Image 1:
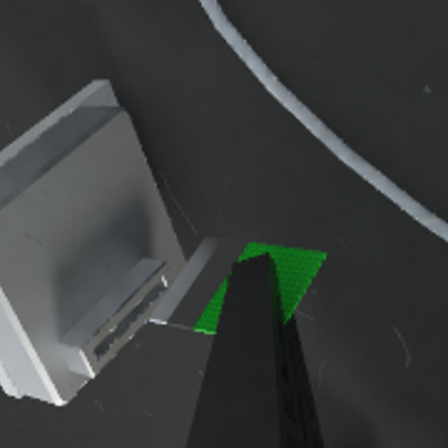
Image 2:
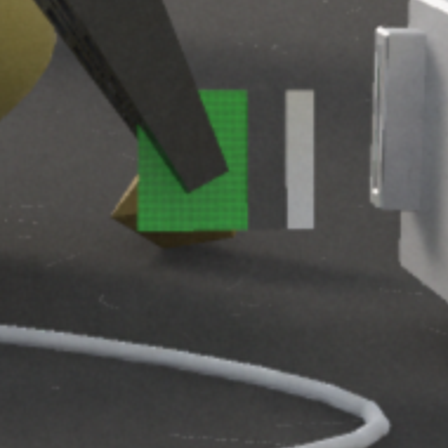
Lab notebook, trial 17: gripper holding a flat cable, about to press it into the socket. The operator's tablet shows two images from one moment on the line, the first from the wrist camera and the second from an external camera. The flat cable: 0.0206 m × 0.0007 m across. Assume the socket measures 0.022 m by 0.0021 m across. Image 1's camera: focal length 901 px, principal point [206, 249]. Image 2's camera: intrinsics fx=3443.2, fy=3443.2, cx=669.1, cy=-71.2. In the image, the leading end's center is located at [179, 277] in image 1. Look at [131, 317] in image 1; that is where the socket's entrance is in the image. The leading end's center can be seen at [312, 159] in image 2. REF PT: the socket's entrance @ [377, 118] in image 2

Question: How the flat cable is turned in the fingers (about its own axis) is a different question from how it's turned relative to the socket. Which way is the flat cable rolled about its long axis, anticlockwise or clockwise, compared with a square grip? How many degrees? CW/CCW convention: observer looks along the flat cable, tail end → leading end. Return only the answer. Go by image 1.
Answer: 6° clockwise

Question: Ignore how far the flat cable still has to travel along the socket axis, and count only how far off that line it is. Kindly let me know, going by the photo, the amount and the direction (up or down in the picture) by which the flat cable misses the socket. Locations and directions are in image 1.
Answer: Up, 9.1 mm

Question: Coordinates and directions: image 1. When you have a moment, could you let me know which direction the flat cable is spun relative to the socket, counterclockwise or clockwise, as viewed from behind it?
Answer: Counterclockwise

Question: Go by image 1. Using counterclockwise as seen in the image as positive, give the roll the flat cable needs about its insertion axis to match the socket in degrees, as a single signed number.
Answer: -10

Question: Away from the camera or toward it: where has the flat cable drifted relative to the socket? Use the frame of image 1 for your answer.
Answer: Toward it
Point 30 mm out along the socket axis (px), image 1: [258, 345]
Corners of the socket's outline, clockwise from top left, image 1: [163, 278], [166, 286], [98, 359], [93, 350]
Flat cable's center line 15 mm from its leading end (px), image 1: [245, 288]
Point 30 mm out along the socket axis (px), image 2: [182, 119]
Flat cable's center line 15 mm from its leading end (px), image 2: [213, 160]
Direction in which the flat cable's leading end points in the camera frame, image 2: [0.95, 0.01, 0.31]
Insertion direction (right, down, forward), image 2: [0.95, 0.02, 0.31]
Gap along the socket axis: 11.6 mm
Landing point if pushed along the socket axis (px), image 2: [388, 159]
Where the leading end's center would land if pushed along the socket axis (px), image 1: [132, 269]
